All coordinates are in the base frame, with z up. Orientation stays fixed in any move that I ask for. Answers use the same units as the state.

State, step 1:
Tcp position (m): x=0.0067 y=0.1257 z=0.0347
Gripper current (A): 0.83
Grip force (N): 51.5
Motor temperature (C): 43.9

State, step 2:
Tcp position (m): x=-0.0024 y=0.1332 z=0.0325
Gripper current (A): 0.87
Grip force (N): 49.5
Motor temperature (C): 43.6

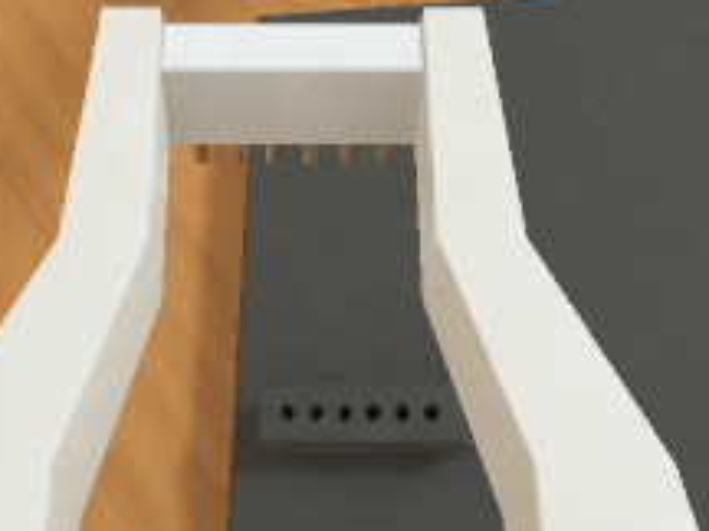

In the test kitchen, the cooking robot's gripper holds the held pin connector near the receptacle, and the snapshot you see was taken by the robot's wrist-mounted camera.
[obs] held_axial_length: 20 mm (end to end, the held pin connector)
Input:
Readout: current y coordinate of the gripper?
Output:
0.1332 m

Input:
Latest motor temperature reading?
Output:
43.6 C

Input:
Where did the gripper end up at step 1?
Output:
x=0.0067 y=0.1257 z=0.0347
